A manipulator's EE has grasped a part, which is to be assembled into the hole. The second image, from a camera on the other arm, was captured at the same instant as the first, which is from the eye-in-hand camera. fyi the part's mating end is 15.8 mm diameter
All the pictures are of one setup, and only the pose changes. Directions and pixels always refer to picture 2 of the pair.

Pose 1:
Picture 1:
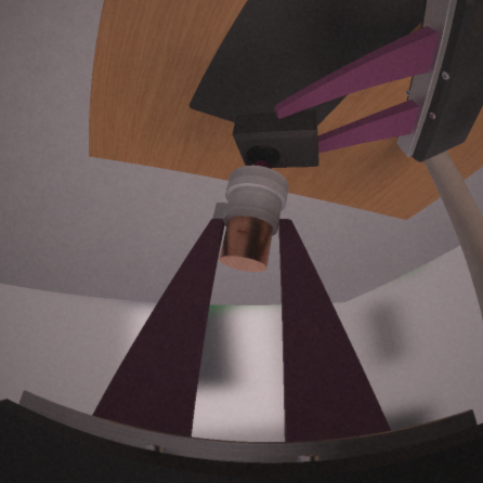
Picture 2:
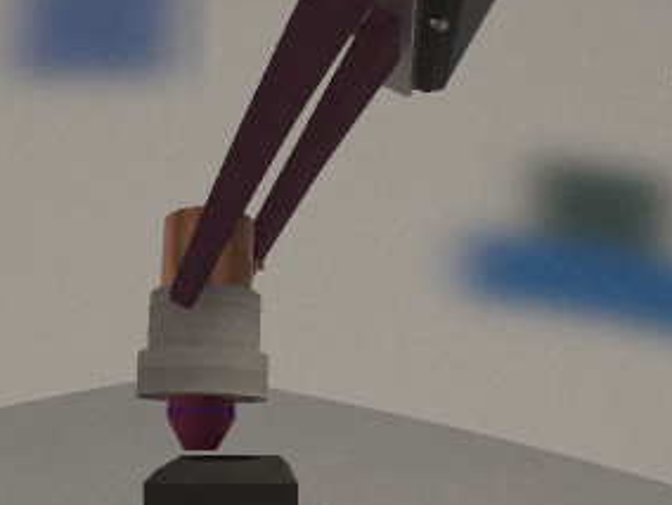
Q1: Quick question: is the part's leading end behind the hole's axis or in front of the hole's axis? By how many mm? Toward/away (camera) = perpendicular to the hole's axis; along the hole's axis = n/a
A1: 2 mm behind

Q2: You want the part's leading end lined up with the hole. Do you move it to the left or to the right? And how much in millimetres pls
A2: 5 mm right

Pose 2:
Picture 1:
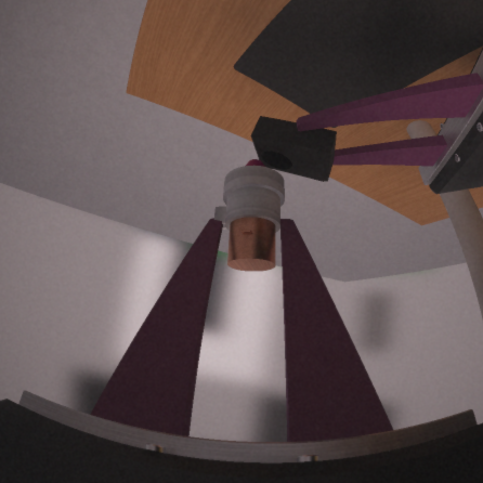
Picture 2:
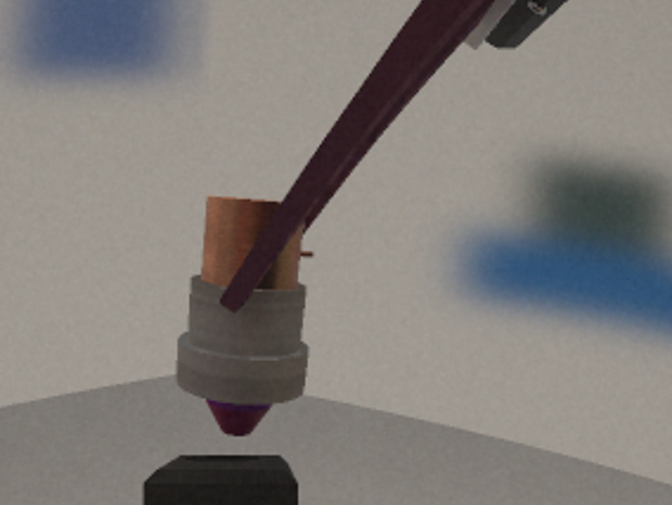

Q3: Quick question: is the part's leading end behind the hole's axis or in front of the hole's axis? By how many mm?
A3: 9 mm behind

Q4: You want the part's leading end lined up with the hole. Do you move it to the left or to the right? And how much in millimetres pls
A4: 3 mm left

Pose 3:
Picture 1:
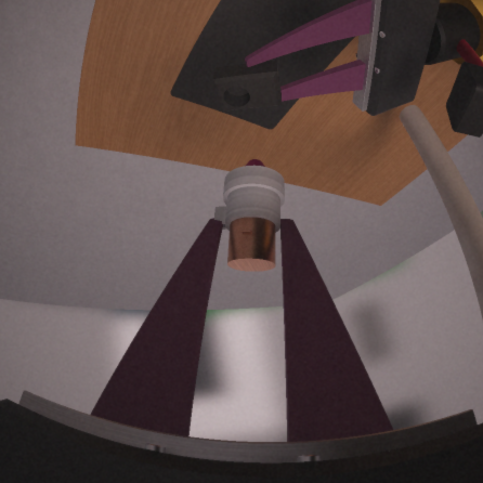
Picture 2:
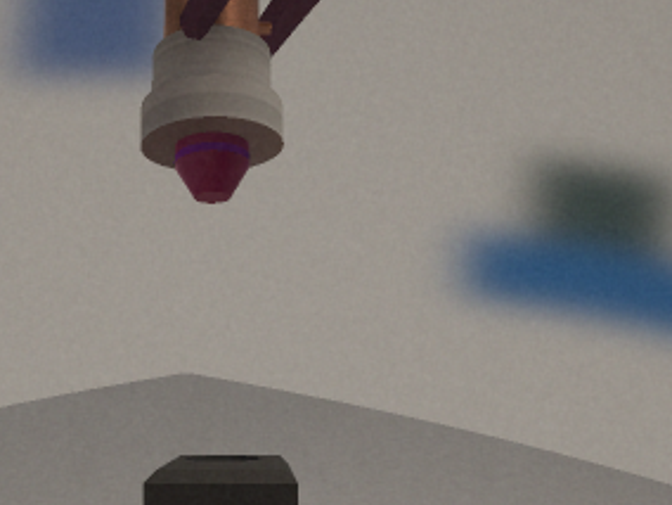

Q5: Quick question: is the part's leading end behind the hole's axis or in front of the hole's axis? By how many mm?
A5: 14 mm in front

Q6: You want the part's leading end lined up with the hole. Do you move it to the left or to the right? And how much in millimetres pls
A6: 2 mm right

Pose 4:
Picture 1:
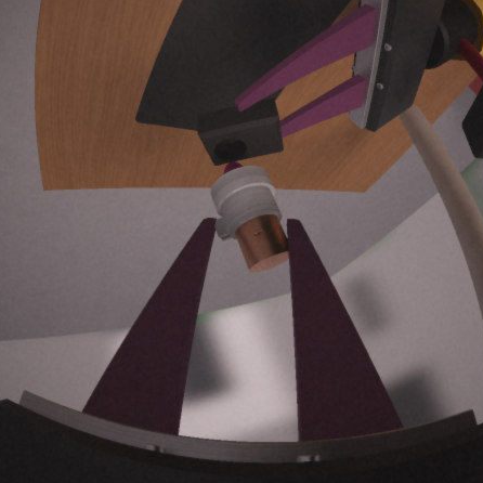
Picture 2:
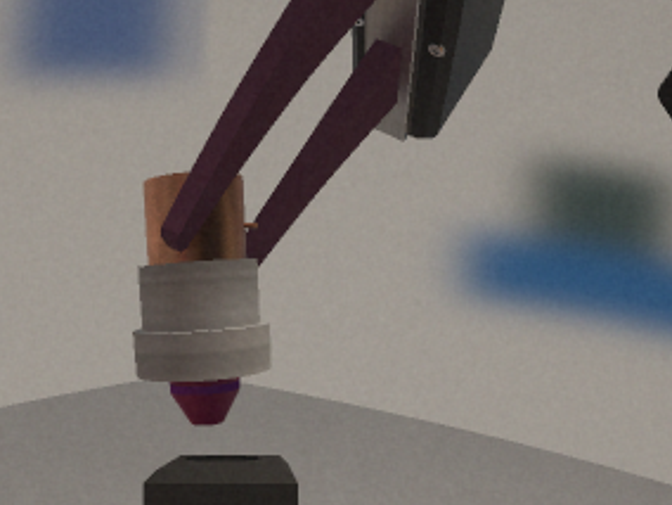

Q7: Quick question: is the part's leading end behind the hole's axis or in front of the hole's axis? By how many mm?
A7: 1 mm behind

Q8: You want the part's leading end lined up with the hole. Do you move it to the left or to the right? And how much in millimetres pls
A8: 3 mm right
